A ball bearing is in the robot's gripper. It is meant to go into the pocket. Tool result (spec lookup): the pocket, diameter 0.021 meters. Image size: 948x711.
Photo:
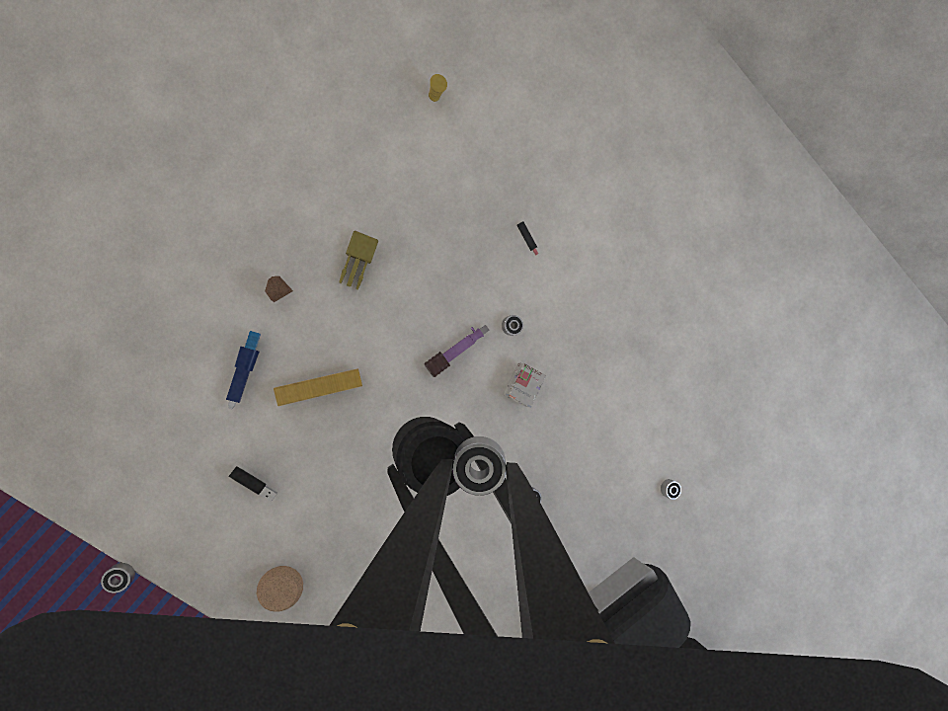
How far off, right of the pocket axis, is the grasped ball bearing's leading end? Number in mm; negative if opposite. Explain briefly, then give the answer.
Leading end at (479, 461), pocket at (437, 462)
Gap along the axis ≈ 9.0 mm
Pushed straight in, it lands at (474, 458)
Its miss has a component of 37.1 px right
Scale that way ≈ 2.41 px/mm
Offset = 37.1 / 2.41 = 15.4 mm
Answer: 15.4

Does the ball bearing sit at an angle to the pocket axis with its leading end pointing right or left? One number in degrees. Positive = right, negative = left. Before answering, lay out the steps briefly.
Leading end at (479, 461)
10 mm back along its center line: (479, 470)
If it were straight, that would be at (486, 465)
The difference has a component of 6.5 px left
At about 2.61 px/mm, that's 6.5 / 2.61 = 2.5 mm
Its tail end leans asin(2.5 / 10) = 14° that way, so its leading end points right
Answer: 14

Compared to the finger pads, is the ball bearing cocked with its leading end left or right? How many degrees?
0°

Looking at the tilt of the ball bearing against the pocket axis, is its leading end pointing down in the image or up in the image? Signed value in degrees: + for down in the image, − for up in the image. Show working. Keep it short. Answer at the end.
Leading end at (479, 461)
10 mm back along its center line: (479, 470)
If it were straight, that would be at (486, 465)
The difference has a component of 4.3 px down in the image
At about 2.72 px/mm, that's 4.3 / 2.72 = 1.6 mm
Its tail end leans asin(1.6 / 10) = 9° that way, so its leading end points up in the image
Answer: -9

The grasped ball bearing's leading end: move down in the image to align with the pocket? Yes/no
yes

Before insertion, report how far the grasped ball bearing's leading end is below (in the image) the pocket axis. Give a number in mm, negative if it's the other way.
-1.3

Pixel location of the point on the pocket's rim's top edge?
(437, 436)

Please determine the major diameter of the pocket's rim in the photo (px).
53

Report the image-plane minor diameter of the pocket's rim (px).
50

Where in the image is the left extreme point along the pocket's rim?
(411, 463)

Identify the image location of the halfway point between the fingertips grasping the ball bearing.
(479, 464)

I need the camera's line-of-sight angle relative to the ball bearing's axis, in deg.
18

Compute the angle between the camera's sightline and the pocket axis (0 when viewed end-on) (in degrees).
13

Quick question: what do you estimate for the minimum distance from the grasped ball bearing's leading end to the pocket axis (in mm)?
15.4
